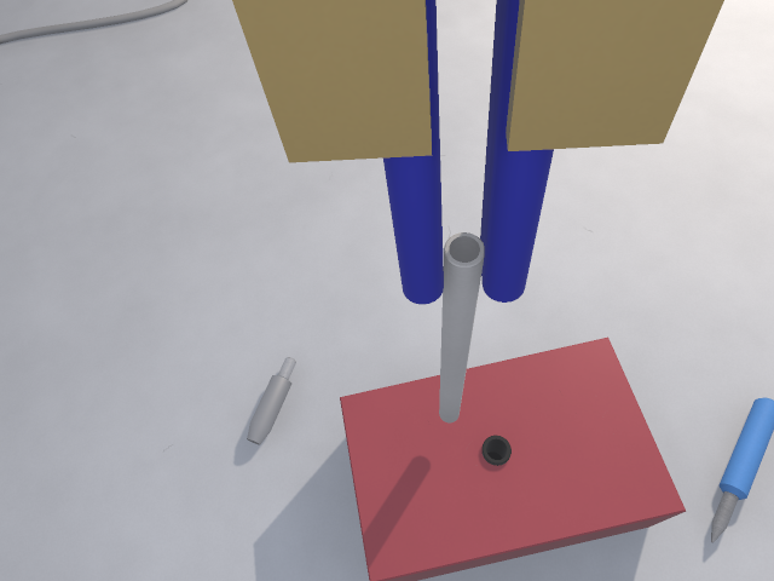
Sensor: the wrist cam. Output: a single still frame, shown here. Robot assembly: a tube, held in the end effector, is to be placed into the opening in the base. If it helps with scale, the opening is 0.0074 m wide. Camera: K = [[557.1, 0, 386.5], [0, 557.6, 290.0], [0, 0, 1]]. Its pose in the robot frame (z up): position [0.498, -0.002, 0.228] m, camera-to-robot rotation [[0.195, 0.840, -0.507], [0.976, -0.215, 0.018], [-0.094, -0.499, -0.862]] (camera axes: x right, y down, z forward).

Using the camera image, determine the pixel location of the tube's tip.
(449, 413)
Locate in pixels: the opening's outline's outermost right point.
(507, 451)
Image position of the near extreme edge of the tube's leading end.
(447, 422)
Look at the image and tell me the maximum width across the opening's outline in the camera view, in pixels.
22 px
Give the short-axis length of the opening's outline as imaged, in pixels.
20 px
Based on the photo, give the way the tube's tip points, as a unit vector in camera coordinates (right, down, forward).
[0.08, 0.45, 0.89]
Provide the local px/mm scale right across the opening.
2.9
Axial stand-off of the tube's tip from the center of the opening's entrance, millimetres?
Unclear when looking along the axis: probably 0 to 19 mm. A side view would help.
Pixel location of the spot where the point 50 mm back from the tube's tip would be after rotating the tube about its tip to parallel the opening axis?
(449, 356)
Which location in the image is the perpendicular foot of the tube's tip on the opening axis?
(499, 441)
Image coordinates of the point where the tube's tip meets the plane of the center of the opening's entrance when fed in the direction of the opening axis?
(449, 421)
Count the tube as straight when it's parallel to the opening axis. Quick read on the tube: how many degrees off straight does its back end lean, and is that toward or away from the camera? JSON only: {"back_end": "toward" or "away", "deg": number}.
{"back_end": "toward", "deg": 3}
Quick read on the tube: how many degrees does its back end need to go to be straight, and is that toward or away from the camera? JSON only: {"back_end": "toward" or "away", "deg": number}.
{"back_end": "away", "deg": 3}
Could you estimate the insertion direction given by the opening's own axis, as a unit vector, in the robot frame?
[0.00, 0.00, -1.00]
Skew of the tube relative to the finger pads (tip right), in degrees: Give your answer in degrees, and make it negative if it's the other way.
-2
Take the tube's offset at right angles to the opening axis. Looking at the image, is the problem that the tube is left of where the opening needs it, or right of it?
It's left of it.
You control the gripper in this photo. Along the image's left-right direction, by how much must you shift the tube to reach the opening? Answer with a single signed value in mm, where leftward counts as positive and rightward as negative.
-18 mm
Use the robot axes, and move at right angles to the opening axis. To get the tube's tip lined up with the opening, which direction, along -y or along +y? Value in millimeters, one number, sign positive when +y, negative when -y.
14
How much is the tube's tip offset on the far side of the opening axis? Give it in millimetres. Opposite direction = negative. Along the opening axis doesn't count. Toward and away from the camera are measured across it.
7
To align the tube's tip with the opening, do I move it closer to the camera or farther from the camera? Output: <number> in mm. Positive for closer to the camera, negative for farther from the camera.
7
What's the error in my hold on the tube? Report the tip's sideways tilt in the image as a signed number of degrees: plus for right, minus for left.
-2°
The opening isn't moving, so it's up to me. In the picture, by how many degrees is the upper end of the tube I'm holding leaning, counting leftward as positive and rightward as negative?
-2°
